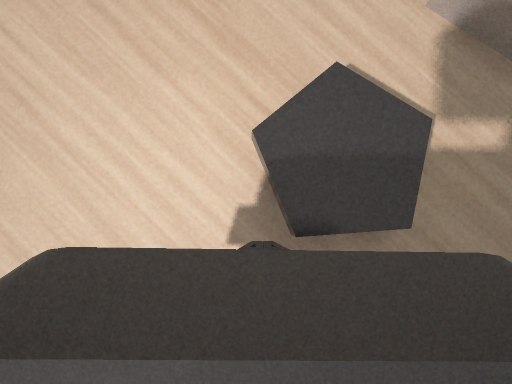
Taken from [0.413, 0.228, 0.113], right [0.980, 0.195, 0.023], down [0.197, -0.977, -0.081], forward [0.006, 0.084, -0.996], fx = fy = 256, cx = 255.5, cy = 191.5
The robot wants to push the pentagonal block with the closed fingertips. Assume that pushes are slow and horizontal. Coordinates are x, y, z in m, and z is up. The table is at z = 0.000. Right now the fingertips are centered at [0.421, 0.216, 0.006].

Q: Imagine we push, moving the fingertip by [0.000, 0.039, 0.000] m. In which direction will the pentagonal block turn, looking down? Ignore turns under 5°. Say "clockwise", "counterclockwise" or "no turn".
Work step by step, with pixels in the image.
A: The push goes from [262, 245] to [279, 153].
In the image, it goes mostly up.
The center of mass is at [340, 157].
The push's line passes left of the center of mass.
Pushing up, left of the center of mass, turns it clockwise.
Answer: clockwise

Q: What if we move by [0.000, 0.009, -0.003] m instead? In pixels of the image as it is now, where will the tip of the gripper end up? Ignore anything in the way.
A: [266, 224]
